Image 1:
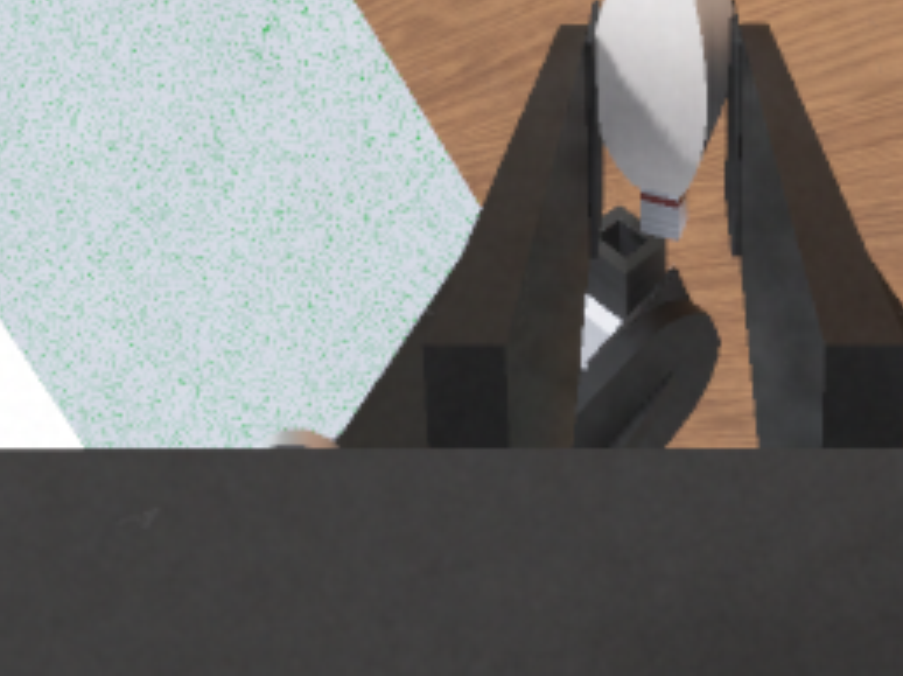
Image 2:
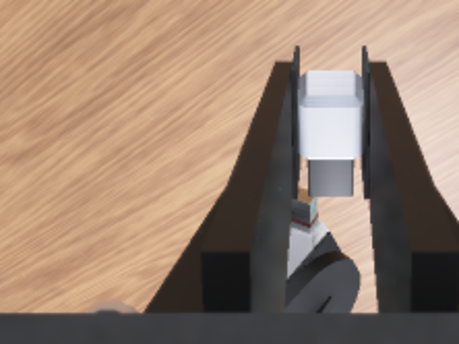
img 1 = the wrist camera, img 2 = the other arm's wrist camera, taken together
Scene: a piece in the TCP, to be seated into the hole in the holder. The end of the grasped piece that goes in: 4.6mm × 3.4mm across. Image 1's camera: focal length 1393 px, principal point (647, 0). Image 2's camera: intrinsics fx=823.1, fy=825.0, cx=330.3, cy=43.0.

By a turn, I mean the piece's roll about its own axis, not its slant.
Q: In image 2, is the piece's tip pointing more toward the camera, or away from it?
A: Toward

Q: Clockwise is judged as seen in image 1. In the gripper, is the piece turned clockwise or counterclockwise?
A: Clockwise

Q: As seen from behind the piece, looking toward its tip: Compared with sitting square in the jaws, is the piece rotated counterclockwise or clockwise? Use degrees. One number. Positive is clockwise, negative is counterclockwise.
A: +18

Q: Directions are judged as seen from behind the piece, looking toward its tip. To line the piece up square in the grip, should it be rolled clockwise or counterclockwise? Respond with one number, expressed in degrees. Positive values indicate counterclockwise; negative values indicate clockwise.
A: +18
